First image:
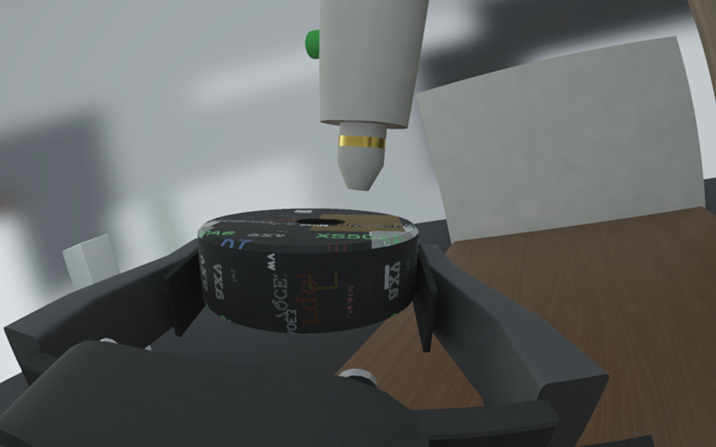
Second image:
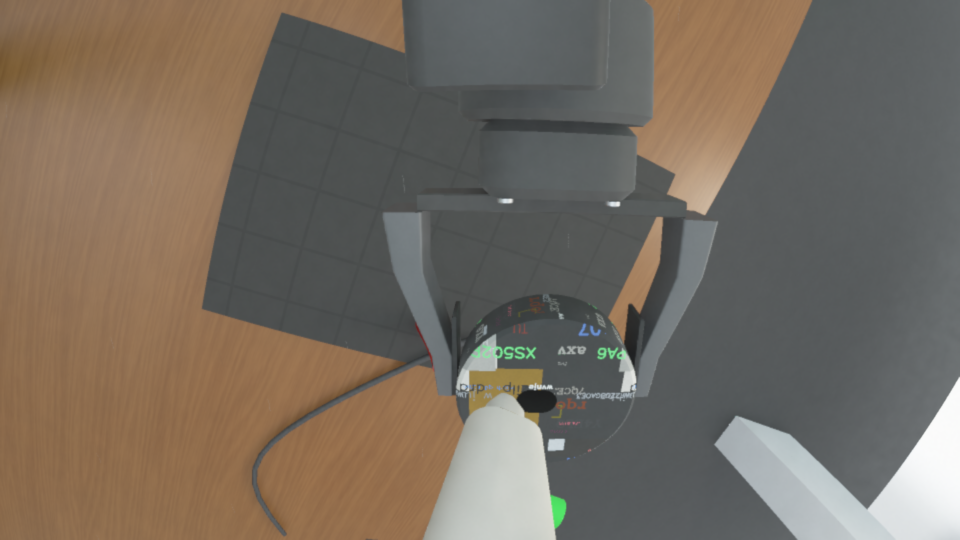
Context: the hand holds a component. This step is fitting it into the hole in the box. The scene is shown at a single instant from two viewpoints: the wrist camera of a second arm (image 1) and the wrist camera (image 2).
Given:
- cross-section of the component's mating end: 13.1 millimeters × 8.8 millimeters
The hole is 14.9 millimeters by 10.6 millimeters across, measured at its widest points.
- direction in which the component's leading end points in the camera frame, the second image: [0.10, -0.38, 0.92]
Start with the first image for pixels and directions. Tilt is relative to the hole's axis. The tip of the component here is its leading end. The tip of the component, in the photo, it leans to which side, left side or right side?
left
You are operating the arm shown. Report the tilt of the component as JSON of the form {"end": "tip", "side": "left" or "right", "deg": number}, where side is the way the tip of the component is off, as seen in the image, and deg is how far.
{"end": "tip", "side": "left", "deg": 4}
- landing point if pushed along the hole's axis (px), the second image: [505, 380]
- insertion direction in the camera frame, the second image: [0.04, -0.38, 0.92]
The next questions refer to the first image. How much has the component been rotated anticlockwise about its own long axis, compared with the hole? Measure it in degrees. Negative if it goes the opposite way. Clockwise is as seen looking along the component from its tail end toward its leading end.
-25
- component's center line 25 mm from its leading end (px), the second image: [501, 449]
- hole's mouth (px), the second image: [536, 401]
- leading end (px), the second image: [506, 398]
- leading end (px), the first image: [358, 189]
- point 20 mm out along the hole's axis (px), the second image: [539, 438]
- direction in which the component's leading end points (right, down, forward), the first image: [-0.08, 0.98, 0.17]
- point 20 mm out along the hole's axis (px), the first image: [321, 154]
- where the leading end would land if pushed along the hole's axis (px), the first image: [357, 227]
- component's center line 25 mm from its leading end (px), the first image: [365, 98]
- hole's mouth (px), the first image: [320, 221]
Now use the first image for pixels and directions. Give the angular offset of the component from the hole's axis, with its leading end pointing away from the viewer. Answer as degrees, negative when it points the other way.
0
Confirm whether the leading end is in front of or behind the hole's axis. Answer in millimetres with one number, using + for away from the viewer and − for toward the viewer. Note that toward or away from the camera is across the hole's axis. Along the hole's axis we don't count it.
-9.9
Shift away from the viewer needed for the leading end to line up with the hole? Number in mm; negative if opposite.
9.9
